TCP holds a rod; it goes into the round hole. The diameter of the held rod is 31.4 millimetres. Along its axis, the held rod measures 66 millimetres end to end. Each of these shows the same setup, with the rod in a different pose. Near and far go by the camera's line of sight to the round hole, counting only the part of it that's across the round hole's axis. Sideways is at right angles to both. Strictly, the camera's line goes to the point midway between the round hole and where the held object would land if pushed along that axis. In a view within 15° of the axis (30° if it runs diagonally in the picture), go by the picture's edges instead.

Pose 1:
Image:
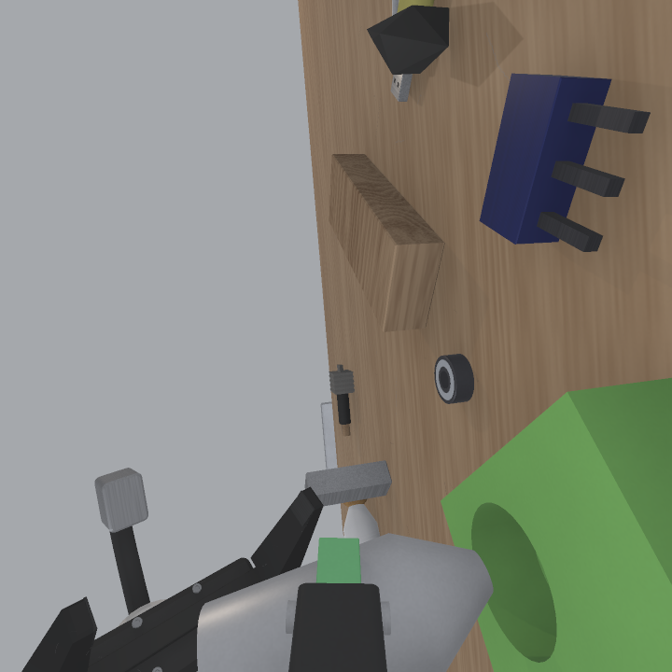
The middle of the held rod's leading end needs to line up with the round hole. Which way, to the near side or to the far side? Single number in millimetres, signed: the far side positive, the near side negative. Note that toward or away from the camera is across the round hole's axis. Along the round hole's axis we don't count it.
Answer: -2

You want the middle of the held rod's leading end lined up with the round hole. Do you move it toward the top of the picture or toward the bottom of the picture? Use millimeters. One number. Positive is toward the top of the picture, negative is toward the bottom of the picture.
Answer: -2

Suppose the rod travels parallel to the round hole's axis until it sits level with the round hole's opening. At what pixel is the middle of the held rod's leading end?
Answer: (501, 567)

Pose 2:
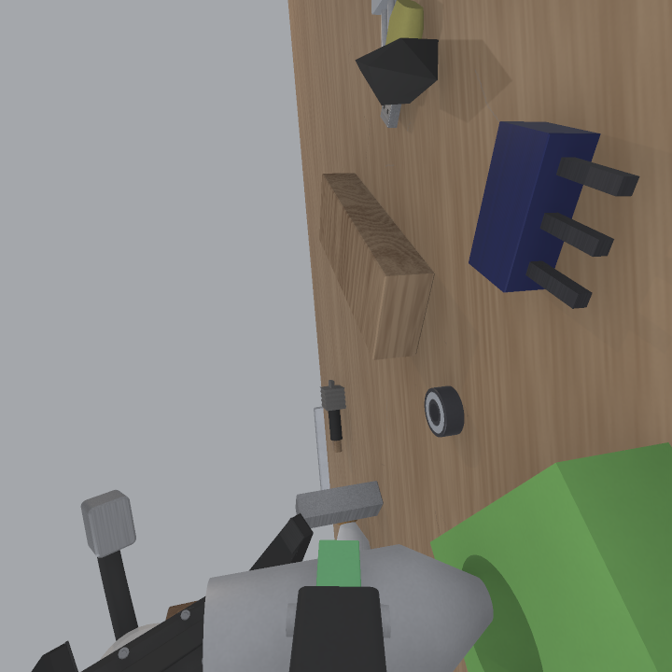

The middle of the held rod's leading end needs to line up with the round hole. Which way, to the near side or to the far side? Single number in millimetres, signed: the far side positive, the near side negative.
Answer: -1

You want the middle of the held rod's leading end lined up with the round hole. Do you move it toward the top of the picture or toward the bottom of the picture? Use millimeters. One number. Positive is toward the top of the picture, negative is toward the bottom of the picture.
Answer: -7

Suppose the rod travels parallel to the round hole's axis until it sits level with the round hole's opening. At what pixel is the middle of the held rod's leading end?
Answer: (483, 599)

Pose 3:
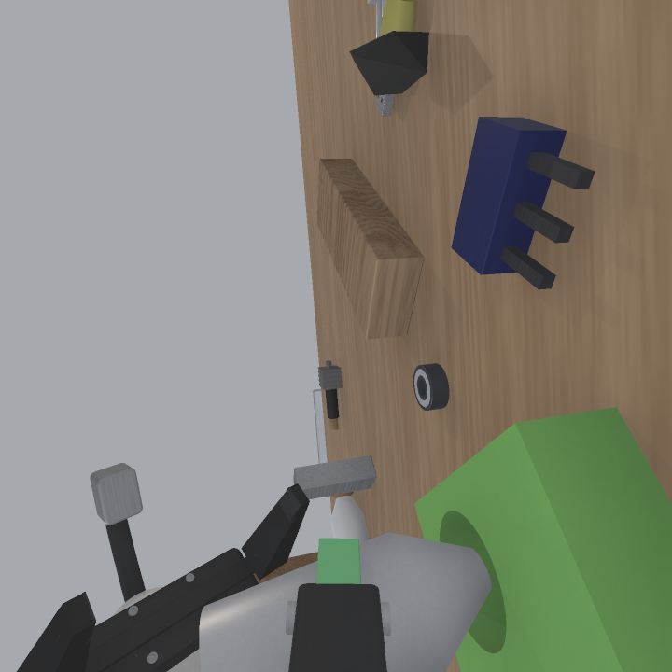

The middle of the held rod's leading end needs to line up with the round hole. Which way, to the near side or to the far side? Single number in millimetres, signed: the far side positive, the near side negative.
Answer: 11

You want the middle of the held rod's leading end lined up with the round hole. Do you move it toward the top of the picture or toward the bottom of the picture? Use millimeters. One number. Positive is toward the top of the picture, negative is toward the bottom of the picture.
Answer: -1

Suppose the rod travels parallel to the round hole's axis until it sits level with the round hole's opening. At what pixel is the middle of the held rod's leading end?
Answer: (483, 567)
